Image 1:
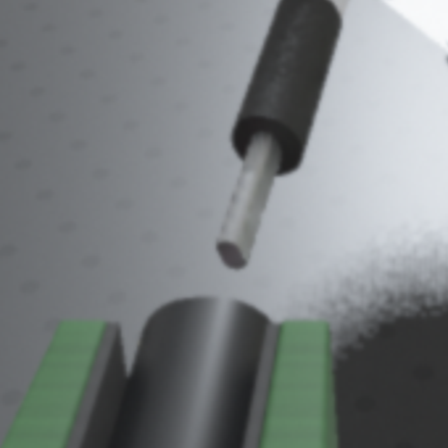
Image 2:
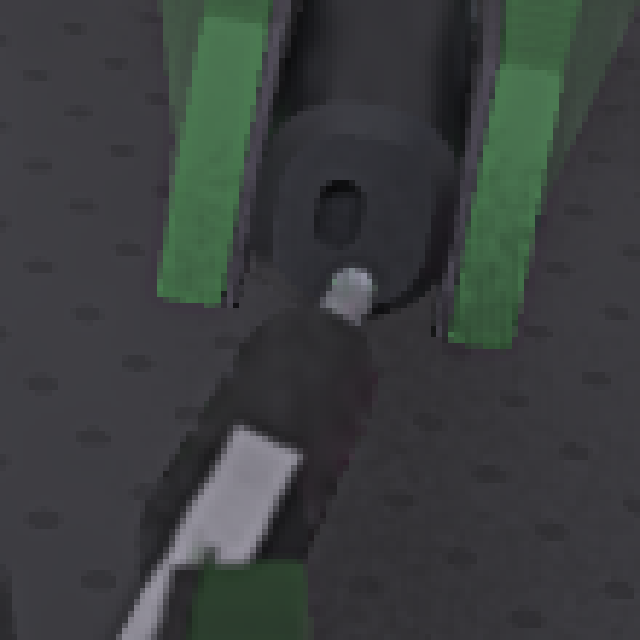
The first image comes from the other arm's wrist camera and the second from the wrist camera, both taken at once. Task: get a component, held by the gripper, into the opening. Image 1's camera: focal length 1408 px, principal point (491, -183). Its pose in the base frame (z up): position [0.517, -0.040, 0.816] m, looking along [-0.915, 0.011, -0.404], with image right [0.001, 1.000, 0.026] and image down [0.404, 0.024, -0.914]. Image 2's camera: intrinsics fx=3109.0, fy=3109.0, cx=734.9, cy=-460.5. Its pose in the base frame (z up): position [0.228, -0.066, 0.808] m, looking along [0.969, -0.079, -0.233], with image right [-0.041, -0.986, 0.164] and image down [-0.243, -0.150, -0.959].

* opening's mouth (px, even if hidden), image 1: (225, 341)
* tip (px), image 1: (231, 255)
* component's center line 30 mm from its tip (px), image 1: (296, 57)
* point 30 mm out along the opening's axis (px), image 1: (270, 143)
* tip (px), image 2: (346, 303)
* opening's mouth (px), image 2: (338, 214)
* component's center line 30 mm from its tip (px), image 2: (251, 483)
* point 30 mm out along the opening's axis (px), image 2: (295, 446)
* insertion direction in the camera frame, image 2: [-0.04, -0.22, 0.98]
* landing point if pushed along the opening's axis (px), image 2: (360, 220)
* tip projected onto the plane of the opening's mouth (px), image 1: (210, 342)

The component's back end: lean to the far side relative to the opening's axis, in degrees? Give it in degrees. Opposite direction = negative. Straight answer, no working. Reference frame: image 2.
-8

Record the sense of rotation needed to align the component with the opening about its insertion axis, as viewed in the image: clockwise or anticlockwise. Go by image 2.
anticlockwise

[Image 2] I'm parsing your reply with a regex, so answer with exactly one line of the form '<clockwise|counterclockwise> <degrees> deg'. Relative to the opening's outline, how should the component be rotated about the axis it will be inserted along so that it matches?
counterclockwise 15 deg

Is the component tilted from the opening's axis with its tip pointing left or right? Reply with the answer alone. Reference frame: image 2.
right

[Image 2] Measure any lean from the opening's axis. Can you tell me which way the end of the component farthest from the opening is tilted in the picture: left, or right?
Left
